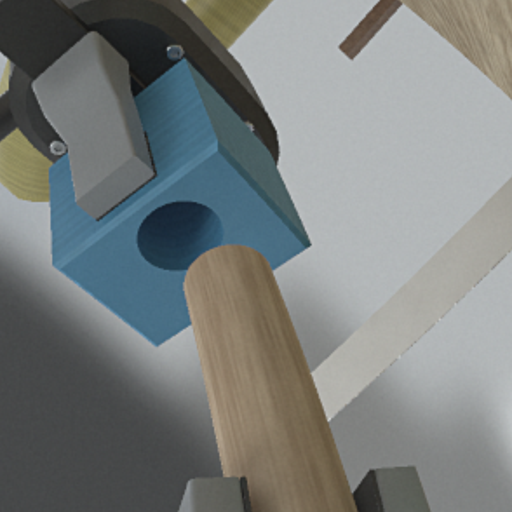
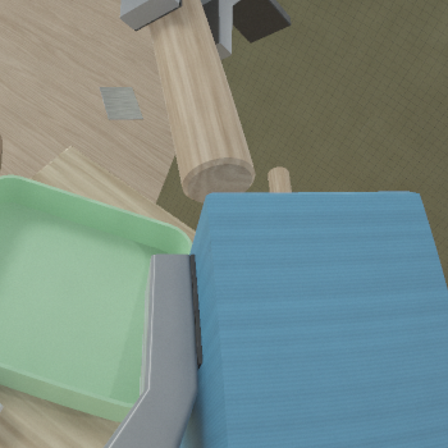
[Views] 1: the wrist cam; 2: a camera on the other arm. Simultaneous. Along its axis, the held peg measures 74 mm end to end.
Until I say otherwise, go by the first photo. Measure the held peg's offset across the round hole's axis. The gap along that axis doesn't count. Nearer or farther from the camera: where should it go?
farther
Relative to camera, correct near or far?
Far
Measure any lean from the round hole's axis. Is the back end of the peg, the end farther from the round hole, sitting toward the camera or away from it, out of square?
Toward the camera
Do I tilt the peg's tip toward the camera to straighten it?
Yes.
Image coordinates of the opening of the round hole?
(180, 237)
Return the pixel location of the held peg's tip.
(227, 279)
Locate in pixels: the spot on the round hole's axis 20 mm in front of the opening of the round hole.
(193, 293)
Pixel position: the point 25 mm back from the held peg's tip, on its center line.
(252, 361)
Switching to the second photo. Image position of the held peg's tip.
(219, 184)
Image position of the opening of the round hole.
(251, 261)
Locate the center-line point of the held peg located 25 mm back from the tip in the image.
(201, 110)
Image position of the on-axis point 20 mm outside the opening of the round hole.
(239, 181)
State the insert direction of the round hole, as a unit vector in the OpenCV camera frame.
[0.00, 0.83, -0.56]
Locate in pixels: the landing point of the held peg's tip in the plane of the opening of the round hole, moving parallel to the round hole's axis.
(231, 280)
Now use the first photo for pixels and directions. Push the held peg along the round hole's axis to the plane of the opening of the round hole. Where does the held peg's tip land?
(206, 207)
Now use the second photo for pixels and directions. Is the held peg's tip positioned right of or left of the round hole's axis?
left
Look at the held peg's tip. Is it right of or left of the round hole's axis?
left
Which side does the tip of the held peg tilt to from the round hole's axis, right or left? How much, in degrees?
5° right
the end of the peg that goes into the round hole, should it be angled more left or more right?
left
